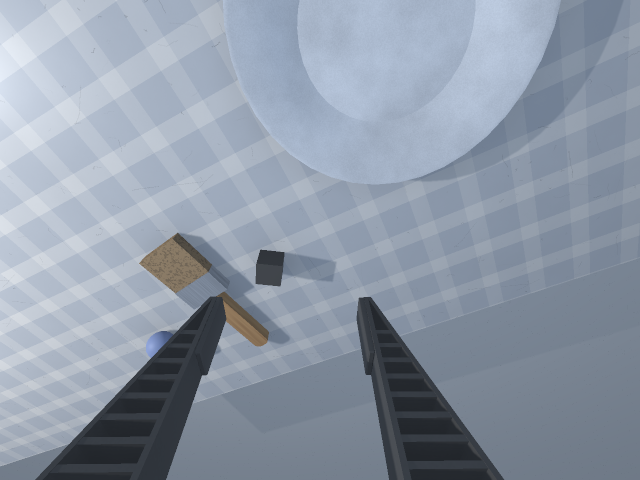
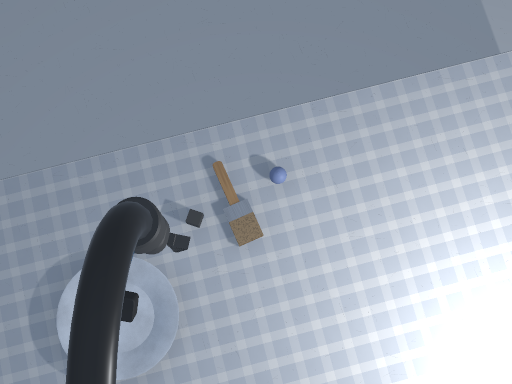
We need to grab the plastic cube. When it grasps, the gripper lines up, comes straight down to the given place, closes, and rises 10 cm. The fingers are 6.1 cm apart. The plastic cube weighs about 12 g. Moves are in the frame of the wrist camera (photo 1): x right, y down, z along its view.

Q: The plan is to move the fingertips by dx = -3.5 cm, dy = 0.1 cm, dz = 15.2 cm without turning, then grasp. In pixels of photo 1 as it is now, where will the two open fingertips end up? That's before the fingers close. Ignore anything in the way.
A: (238, 273) and (301, 273)

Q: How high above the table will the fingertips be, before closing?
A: 1.5 cm

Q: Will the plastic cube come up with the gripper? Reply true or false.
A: true

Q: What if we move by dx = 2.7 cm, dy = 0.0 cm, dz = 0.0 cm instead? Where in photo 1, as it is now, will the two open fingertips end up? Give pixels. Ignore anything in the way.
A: (283, 307) and (415, 308)

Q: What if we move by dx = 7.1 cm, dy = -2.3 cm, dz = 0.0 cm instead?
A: (380, 257) and (511, 257)

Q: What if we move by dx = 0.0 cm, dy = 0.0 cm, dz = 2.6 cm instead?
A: (240, 297) and (351, 297)

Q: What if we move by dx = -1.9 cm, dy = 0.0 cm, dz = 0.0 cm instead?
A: (183, 307) and (316, 308)

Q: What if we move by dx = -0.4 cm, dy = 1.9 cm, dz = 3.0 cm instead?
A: (234, 330) and (343, 330)

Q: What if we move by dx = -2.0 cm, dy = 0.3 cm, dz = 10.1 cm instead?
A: (238, 282) and (316, 282)

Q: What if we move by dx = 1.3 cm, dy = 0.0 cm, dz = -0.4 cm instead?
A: (251, 310) and (387, 310)

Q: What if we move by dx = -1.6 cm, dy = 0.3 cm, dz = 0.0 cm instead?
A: (189, 313) and (322, 313)
